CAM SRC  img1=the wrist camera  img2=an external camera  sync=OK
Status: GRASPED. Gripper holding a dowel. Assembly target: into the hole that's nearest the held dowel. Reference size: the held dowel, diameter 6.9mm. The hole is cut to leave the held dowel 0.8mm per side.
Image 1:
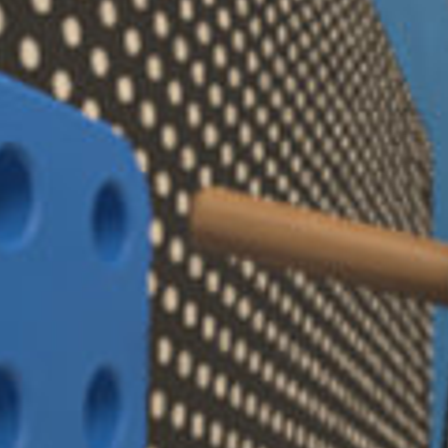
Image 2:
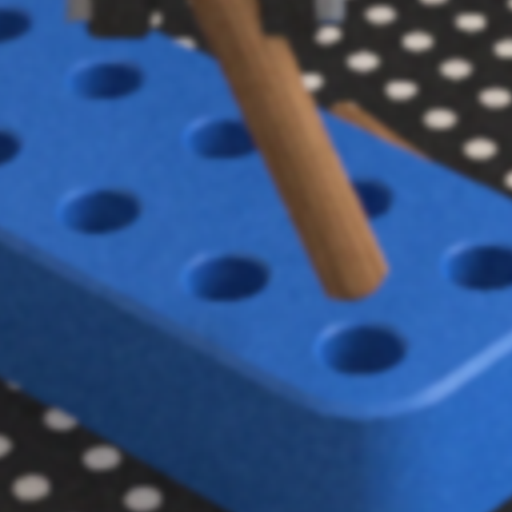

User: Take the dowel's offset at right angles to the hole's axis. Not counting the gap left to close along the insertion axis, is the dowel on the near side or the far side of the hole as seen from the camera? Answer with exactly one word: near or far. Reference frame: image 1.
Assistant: far
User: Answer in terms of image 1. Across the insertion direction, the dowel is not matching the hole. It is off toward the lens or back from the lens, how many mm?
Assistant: Back from the lens, 0.9 mm.
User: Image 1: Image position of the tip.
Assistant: [190, 214]
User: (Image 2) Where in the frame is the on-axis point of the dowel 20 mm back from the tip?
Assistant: [285, 126]
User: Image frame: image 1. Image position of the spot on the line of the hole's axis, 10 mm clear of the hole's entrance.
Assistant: [205, 217]
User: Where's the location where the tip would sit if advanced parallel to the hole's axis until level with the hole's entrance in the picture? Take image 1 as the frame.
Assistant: [117, 219]
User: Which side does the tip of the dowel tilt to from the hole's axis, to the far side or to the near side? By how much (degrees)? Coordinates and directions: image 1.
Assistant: 10° to the near side
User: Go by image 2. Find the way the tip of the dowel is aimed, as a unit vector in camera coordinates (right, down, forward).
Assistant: [0.35, 0.86, 0.36]
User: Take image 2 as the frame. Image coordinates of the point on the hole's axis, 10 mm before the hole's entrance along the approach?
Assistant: [360, 265]
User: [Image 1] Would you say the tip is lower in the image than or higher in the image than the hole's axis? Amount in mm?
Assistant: 0.4 mm higher
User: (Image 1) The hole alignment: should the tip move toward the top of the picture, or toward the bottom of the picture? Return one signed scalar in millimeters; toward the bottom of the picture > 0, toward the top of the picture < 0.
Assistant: 0.4
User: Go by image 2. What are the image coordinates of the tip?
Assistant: [359, 287]
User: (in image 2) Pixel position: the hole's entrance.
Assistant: [361, 346]
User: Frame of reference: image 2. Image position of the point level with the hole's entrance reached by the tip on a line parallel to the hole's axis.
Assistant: [360, 352]
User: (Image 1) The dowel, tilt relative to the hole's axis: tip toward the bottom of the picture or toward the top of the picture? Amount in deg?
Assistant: 18° up
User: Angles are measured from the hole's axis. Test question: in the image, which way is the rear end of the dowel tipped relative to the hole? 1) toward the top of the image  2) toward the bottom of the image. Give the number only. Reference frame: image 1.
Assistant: 2
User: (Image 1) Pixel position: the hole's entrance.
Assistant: [113, 224]
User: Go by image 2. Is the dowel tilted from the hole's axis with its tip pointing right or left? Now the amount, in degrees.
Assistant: 20° right
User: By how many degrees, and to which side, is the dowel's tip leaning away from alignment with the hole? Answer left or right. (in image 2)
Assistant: 20 degrees, right
